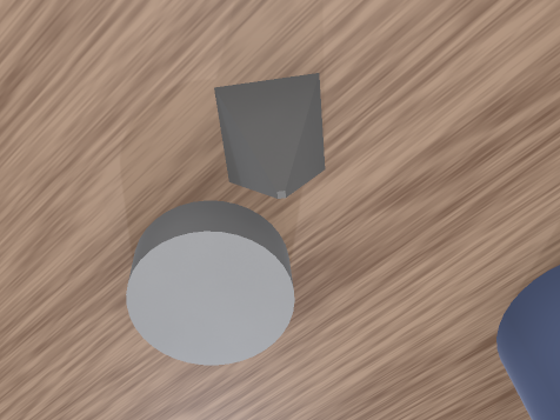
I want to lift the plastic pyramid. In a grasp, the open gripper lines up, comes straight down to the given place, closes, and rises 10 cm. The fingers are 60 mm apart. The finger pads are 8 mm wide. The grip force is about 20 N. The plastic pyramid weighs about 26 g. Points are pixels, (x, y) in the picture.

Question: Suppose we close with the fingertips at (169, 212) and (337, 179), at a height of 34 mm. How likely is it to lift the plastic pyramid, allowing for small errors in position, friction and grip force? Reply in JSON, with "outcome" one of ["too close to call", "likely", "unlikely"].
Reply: {"outcome": "too close to call"}
